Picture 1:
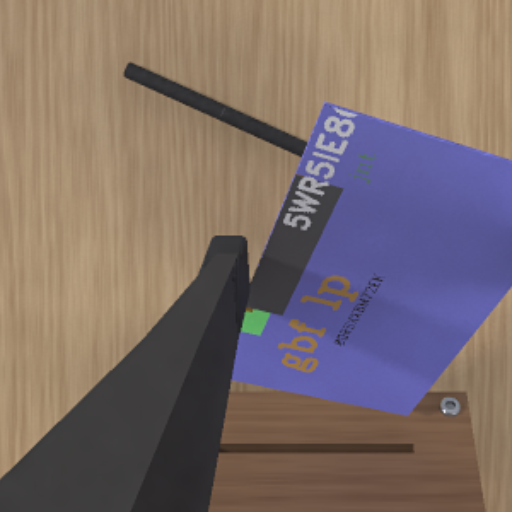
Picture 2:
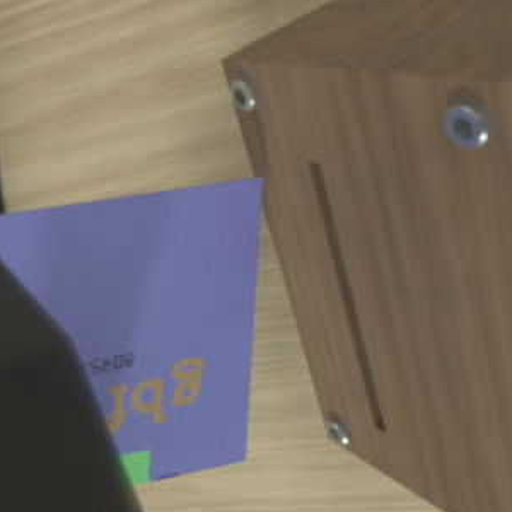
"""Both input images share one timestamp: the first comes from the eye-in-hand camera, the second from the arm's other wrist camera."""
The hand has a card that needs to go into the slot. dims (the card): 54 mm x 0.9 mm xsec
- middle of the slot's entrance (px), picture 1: (310, 448)
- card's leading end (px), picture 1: (313, 395)
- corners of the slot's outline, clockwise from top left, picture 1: (207, 443), (413, 443), (414, 453), (206, 453)
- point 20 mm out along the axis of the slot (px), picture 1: (307, 408)
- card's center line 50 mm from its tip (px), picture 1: (387, 273)
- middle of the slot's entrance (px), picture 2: (349, 306)
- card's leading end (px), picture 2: (252, 326)
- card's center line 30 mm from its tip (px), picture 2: (97, 355)
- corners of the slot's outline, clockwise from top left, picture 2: (307, 160), (319, 163), (386, 433), (375, 427)
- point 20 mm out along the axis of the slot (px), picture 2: (252, 362)
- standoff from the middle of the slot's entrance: 14.1 mm
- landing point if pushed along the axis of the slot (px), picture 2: (319, 289)
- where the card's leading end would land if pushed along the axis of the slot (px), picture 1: (315, 423)

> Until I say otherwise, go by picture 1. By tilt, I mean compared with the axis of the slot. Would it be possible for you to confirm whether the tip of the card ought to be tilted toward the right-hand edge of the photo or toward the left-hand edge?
It ought to be tilted toward the right-hand edge.

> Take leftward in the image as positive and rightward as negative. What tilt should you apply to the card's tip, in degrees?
-20.2°

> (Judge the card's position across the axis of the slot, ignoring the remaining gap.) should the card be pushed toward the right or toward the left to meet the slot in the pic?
toward the left

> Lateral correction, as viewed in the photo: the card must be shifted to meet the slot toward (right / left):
Left

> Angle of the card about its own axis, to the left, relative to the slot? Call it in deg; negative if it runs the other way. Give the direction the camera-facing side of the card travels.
0.0

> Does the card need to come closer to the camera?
Yes.

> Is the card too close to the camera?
No.
